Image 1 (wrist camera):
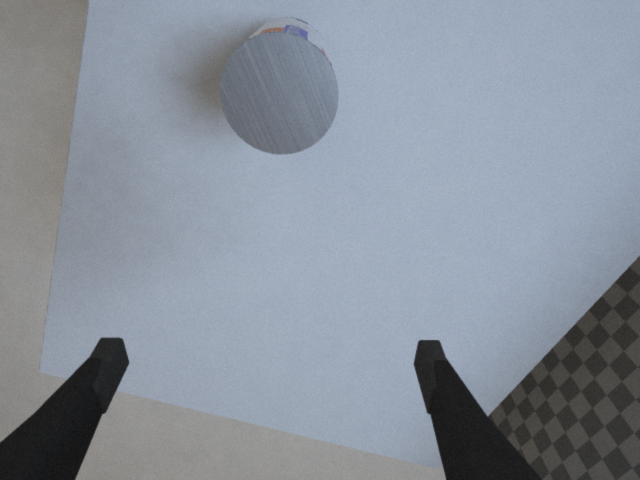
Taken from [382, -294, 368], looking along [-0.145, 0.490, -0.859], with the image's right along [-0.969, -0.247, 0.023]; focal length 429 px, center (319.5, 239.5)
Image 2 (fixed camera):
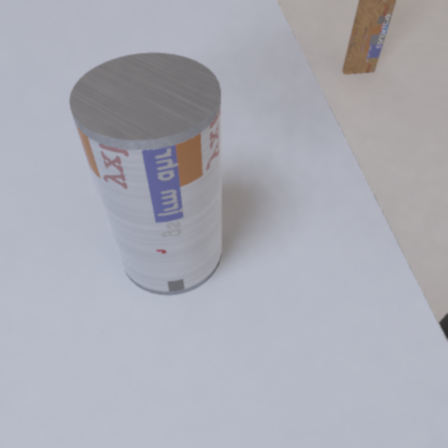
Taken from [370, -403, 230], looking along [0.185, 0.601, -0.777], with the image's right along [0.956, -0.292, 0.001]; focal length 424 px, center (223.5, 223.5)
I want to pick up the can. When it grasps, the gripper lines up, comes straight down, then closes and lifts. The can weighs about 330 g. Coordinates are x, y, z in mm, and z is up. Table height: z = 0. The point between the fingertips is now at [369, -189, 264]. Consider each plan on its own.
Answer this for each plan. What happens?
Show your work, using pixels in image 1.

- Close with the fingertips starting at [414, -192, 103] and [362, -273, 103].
Open fingertips: [222, 150] and [334, 37]
Their height above the table: 103 mm
Way in: clear.
The fingers overlap it by 19 mm from their tips.
Width at the pads: 66 mm
Once gripped, the pads press on it head-on.
Weight: about 330 g
Center of mass: [284, 77], 1 mm horizontally from the middle of where it's gripped
The pads can hold that.
Answer: It's held firmly, and lifts cleanly.

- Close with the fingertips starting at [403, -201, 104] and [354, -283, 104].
Open fingertips: [241, 142] and [352, 20]
Their height above the table: 104 mm
Way in: clear.
The fingers overlap it by 18 mm from their tips.
Width at the pads: 66 mm
Once gripped, the pads press on it head-on.
Weight: about 330 g
Center of mass: [284, 77], 3 mm horizontally from the middle of where it's gripped
The pads can hold that.
Answer: It's held firmly, and lifts cleanly.

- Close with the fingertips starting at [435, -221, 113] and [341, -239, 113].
Open fingertips: [188, 100] and [354, 110]
Their height above the table: 113 mm
Way in: clear.
The fingers overlap it by 9 mm from their tips.
Width at the pads: 65 mm
Once gripped, the pads press on it head-on.
Weight: about 330 g
Center of mass: [284, 77], 7 mm horizontally from the middle of where it's gripped
The pads can hold that.
Answer: It's held firmly, and lifts cleanly.

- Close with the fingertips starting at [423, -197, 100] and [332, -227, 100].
Open fingertips: [209, 139] and [360, 127]
Their height above the table: 100 mm
Way in: clear.
The fingers overlap it by 22 mm from their tips.
They meet a corner or a slope.
That's too steep for friction to hold.
Answer: It slips out as the fingers close.

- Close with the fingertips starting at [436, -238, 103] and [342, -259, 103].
Open fingertips: [194, 67] and [360, 72]
Their height above the table: 103 mm
Way in: clear.
The fingers overlap it by 19 mm from their tips.
Width at the pads: 64 mm
Once gripped, the pads press on it about 10° from head-on.
Weight: about 330 g
Center of mass: [284, 77], 11 mm horizontally from the middle of where it's gripped
The pads can hold that.
Answer: It's held firmly, and lifts cleanly.

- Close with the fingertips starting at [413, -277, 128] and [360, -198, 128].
Open fingertips: [237, 5] and [306, 177]
Their height above the table: 128 mm
Way in: clear.
Between the pads: nothing. They close 6 mm short of it.
Answer: The fingers miss it, and close on air.

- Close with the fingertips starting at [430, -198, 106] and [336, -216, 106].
Open fingertips: [196, 137] and [350, 145]
Their height above the table: 106 mm
Way in: clear.
The fingers overlap it by 16 mm from their tips.
They meet a corner or a slope.
That's too steep for friction to hold.
Answer: It slips out as the fingers close.

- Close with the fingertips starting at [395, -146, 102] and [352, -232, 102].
Open fingertips: [240, 218] and [331, 112]
Their height above the table: 102 mm
Way in: a finger hits the can at [326, 113].
Answer: A finger hits the can on the way in.
